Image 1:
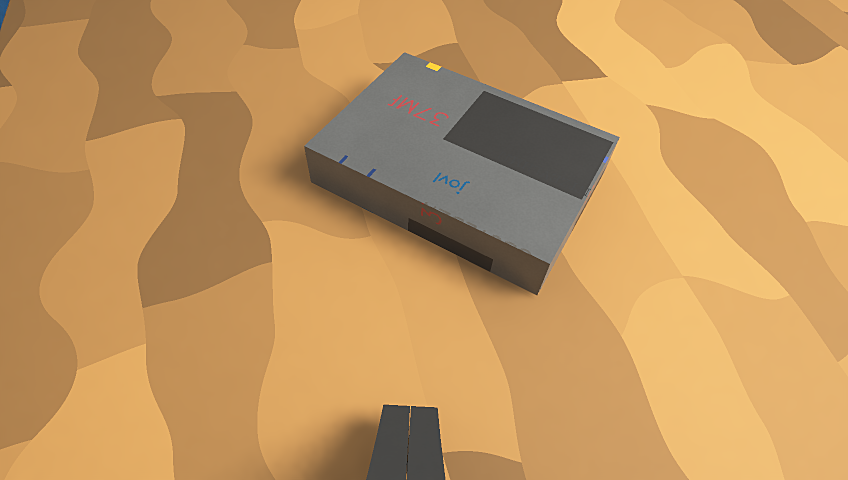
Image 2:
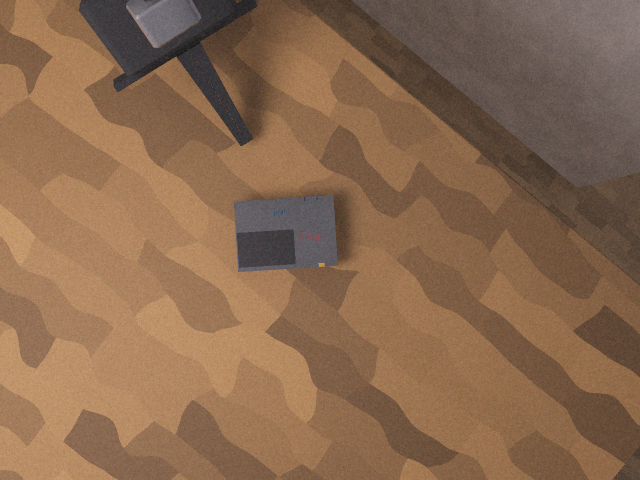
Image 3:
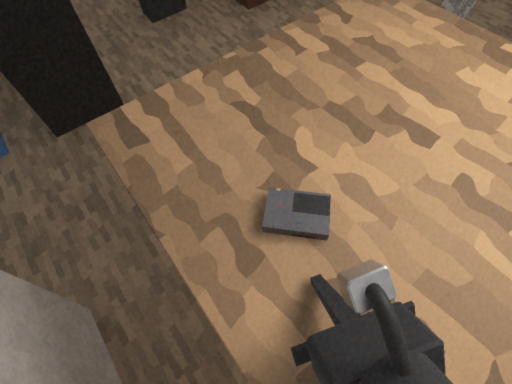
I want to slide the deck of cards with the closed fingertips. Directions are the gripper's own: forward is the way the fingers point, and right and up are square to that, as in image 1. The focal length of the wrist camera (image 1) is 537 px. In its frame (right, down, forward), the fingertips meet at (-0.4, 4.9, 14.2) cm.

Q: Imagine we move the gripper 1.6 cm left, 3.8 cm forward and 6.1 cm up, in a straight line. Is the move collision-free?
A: Yes

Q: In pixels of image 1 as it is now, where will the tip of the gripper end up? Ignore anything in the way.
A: (372, 173)
